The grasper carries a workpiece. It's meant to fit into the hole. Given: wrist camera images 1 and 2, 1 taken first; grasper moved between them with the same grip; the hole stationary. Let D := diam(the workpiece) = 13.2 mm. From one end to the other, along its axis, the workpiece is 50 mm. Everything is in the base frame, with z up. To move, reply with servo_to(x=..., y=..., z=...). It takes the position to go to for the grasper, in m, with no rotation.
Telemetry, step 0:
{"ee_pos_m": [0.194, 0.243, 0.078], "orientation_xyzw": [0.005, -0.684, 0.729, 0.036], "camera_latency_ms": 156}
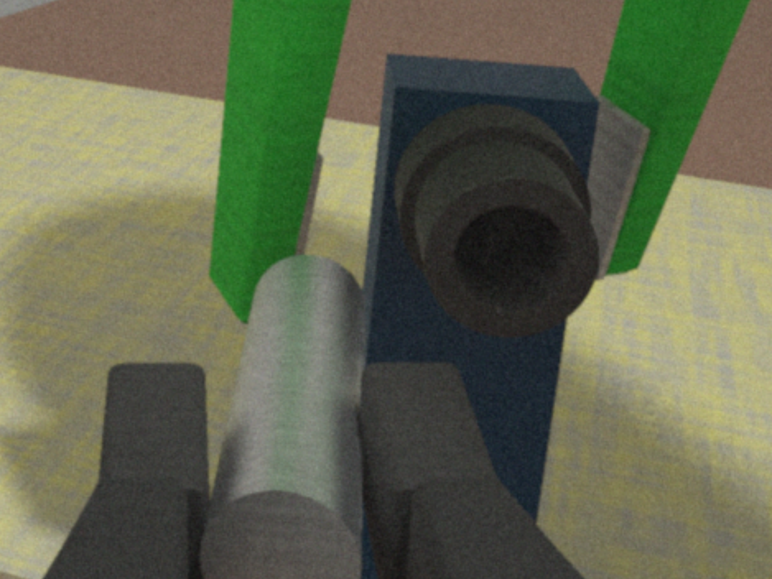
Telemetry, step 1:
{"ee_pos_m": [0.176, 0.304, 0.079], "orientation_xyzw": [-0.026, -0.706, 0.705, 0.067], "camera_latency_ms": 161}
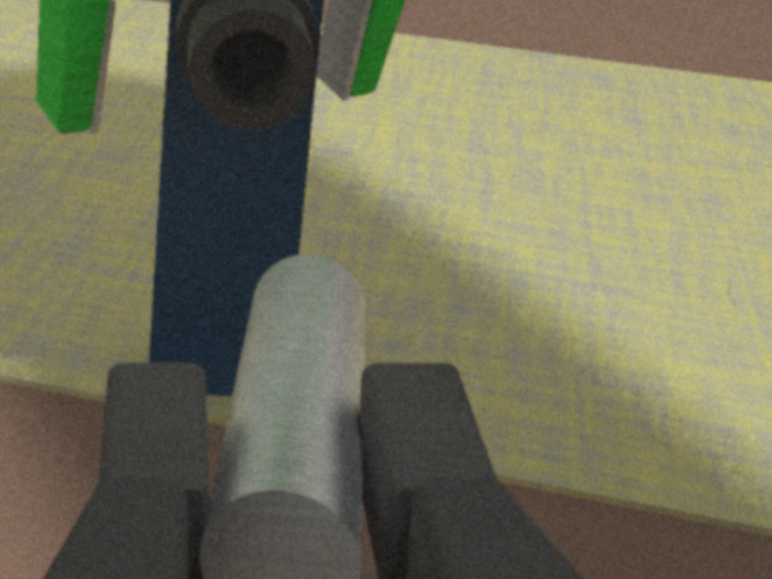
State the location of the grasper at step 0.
[0.194, 0.243, 0.078]
